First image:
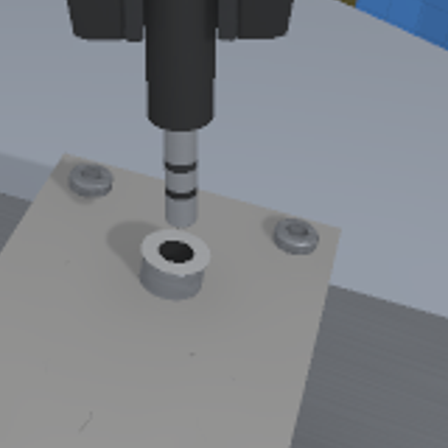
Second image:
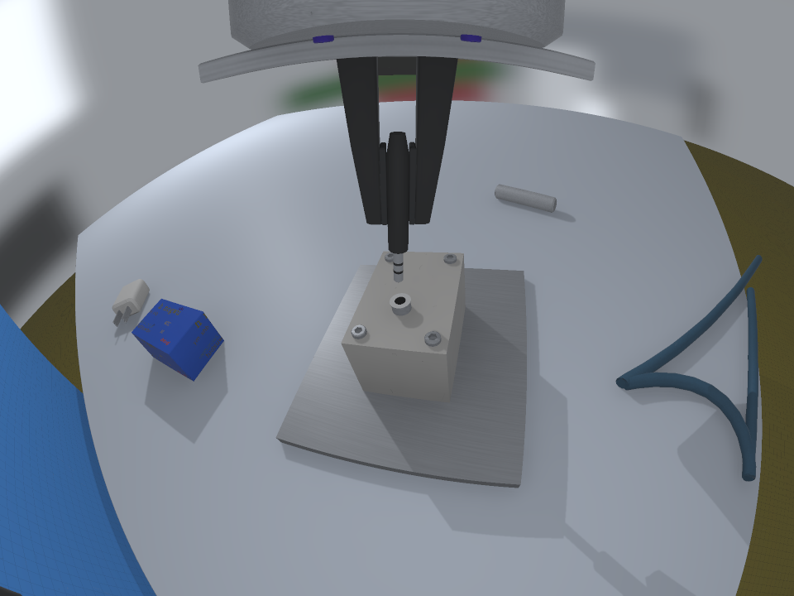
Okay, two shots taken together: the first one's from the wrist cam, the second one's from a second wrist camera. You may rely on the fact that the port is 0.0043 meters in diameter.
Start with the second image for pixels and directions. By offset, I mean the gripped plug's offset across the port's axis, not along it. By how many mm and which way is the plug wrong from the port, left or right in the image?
0.9 mm right

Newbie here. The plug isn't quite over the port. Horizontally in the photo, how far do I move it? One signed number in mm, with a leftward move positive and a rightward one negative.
+0.9 mm

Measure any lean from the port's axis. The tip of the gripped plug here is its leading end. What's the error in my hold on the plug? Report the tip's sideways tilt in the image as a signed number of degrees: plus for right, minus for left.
-9°

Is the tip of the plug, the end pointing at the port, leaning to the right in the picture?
No

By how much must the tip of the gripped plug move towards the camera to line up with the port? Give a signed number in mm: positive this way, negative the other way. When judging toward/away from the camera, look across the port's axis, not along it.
3.3

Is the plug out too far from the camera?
Yes
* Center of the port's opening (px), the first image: (176, 251)
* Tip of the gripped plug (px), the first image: (181, 221)
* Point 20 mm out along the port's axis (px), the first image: (204, 104)
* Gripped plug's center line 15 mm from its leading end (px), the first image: (180, 105)
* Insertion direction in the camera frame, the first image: [-0.15, 0.75, 0.64]
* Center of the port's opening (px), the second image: (400, 300)
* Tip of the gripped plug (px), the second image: (398, 280)
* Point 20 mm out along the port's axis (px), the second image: (390, 257)
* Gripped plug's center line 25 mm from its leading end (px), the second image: (398, 219)
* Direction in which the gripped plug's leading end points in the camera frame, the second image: [0.01, 0.75, 0.67]
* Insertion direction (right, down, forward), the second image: [0.16, 0.72, 0.67]
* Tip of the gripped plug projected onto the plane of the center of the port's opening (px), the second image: (401, 294)
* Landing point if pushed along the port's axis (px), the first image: (171, 270)

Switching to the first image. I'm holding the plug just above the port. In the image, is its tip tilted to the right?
Yes

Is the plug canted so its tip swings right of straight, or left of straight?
Right
